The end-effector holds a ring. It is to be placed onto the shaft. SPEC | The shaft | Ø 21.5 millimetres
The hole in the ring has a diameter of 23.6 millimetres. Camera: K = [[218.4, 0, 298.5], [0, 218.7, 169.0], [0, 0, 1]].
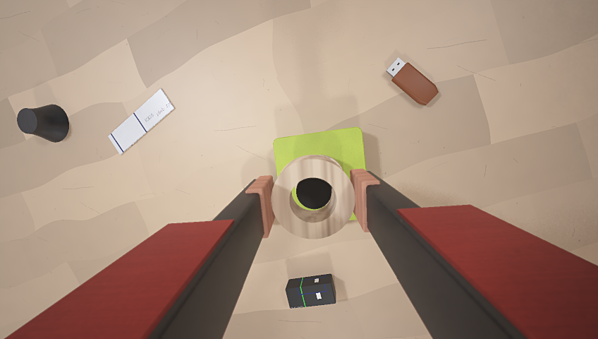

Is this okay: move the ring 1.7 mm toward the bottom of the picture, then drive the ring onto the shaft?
Not yet. Swing the ring's rear end 7.0 deg to the left and 6.1 deg toward the top of the picture, pivoting on its leading end. Then make that move, and push it straight on.

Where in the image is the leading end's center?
[312, 190]

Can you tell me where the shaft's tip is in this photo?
[313, 191]

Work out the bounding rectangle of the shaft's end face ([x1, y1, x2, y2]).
[296, 174, 331, 209]

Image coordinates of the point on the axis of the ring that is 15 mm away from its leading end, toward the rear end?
[312, 199]

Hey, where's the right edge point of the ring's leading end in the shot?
[348, 190]

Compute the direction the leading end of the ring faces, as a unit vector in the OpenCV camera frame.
[0.04, -0.19, 0.98]

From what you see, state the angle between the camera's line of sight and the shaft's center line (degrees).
12.1 deg

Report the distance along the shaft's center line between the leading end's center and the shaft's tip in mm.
Hard to tell when looking along the axis: probably 3 to 17 mm. A side view would help.

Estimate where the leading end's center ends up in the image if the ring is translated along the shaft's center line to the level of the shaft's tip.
[313, 188]

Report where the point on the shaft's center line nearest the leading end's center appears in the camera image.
[312, 193]

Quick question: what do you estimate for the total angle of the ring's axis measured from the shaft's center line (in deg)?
9.3 deg
